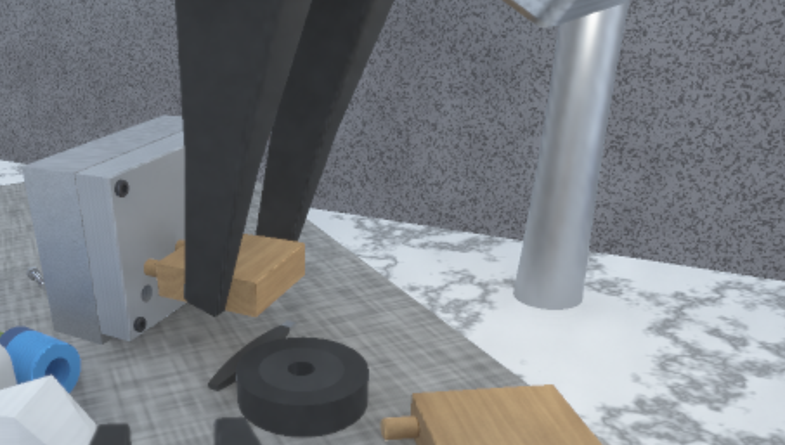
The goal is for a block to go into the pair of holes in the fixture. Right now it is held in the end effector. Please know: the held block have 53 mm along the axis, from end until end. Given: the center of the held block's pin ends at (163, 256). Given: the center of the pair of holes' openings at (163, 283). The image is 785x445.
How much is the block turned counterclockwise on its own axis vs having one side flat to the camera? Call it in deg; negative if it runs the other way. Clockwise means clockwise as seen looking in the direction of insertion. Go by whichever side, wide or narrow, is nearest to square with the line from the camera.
28
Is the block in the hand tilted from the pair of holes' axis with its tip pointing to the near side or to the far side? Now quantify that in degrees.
2° to the near side
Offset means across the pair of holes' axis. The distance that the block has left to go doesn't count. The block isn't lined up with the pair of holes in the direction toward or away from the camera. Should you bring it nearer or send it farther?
Farther
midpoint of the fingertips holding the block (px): (238, 284)
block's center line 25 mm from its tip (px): (216, 266)
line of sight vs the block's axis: 56°
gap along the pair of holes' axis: 1.5 mm
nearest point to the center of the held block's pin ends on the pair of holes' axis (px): (166, 284)
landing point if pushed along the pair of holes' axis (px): (160, 256)
